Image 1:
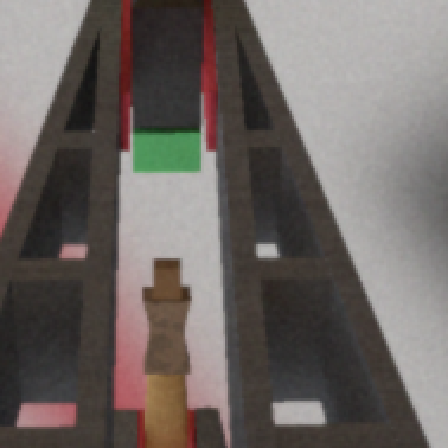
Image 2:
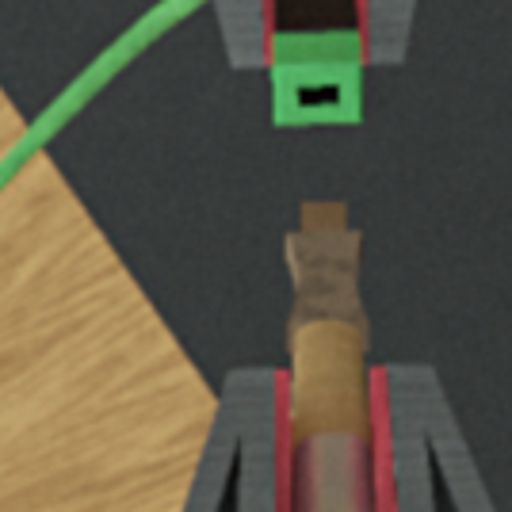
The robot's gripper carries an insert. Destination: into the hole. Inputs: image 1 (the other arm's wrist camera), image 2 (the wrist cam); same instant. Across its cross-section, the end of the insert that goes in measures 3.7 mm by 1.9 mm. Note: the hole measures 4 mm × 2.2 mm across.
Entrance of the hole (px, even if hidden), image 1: (166, 157)
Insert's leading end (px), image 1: (167, 263)
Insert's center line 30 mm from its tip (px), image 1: (166, 432)
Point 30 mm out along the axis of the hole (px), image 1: (166, 341)
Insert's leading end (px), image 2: (323, 211)
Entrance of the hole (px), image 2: (318, 95)
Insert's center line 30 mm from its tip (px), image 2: (331, 440)
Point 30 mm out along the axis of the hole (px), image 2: (325, 286)
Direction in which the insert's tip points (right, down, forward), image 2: [-0.01, -0.50, 0.87]
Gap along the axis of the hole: 18 mm
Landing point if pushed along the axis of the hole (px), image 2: (319, 105)
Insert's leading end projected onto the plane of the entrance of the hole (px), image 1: (167, 151)
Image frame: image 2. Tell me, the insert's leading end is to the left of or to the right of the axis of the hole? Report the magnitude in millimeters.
0 mm
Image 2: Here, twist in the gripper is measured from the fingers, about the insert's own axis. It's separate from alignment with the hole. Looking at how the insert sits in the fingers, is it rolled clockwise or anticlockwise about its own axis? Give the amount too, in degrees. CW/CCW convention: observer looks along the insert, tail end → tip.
0 degrees
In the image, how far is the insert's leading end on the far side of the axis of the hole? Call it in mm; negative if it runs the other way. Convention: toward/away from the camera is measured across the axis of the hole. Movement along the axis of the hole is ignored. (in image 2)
1
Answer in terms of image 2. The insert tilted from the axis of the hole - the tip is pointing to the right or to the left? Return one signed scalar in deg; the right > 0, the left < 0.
0
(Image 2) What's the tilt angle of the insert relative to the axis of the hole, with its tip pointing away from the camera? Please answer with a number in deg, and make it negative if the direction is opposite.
0
